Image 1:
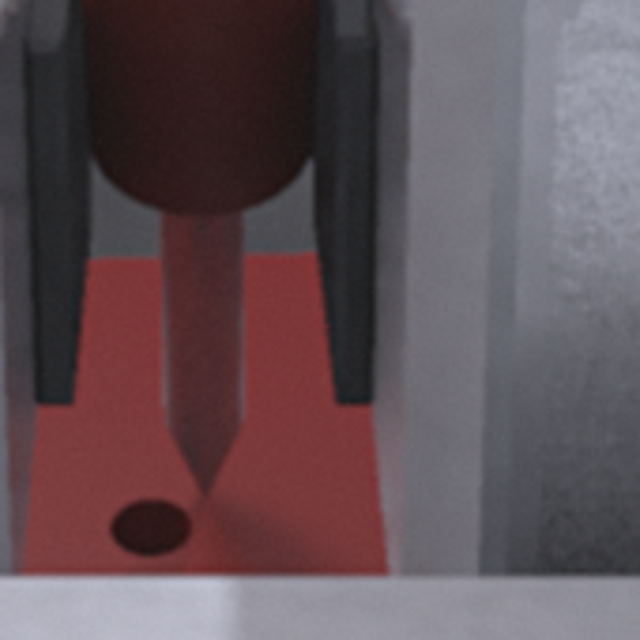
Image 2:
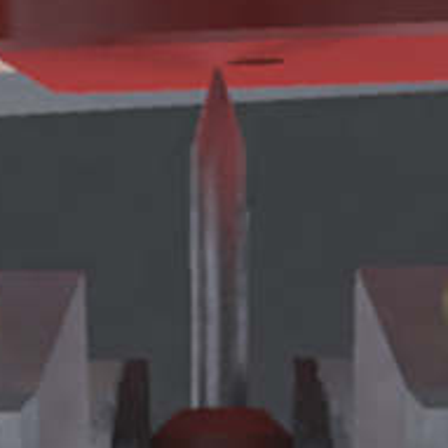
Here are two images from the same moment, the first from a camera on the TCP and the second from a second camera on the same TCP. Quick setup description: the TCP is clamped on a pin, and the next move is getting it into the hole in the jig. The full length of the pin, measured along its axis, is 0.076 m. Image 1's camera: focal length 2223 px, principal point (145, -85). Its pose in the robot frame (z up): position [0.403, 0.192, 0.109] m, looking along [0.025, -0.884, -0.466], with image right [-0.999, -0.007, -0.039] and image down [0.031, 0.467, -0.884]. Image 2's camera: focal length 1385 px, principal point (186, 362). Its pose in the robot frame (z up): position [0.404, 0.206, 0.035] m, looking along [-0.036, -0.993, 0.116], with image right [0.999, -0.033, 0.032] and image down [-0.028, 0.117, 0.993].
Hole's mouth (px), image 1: (151, 527)
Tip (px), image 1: (205, 490)
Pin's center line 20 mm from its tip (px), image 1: (202, 239)
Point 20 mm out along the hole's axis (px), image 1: (135, 218)
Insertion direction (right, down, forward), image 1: [0.04, 0.88, 0.47]
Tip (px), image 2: (217, 69)
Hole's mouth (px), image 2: (257, 62)
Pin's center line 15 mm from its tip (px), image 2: (219, 269)
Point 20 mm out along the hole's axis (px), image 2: (264, 336)
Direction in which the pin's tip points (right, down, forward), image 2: [-0.01, -1.00, 0.09]
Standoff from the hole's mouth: 0.2 mm
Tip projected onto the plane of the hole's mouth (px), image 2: (217, 66)
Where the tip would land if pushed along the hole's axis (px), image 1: (205, 493)
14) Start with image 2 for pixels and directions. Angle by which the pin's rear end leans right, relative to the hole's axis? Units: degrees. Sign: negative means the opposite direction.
-1
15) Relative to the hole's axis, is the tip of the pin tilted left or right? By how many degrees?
Right, 1 degree
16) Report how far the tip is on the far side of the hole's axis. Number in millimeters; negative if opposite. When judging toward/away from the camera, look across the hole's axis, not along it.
+2.5
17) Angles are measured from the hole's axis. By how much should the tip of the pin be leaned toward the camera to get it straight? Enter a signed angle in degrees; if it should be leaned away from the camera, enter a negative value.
12°
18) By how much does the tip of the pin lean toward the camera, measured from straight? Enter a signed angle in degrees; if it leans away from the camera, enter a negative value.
-12°
